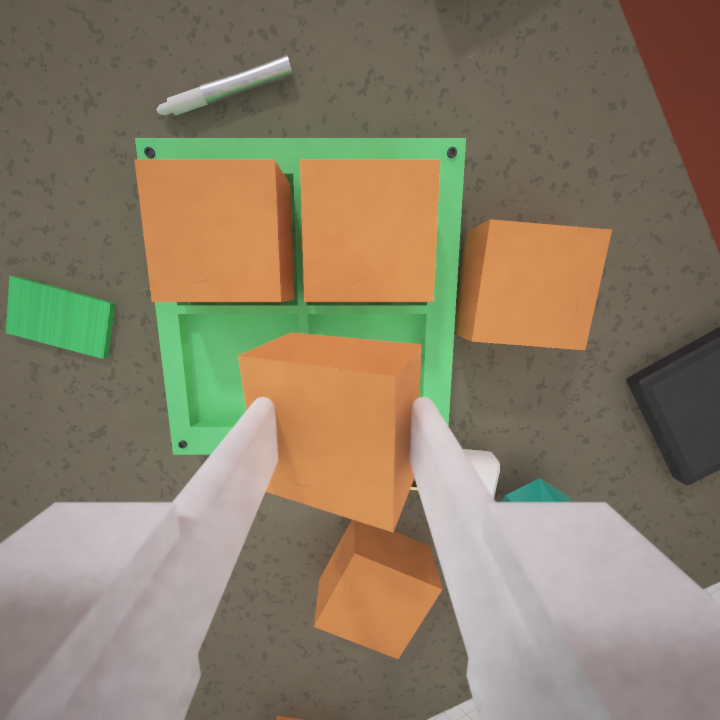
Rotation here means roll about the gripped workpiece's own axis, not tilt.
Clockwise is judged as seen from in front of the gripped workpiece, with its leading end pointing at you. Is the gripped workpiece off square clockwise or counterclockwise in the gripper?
Clockwise

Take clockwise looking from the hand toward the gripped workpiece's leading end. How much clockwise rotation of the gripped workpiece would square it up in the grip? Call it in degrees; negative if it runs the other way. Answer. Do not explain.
1.6

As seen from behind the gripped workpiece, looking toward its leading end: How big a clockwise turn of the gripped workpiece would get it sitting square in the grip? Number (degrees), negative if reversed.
1.6
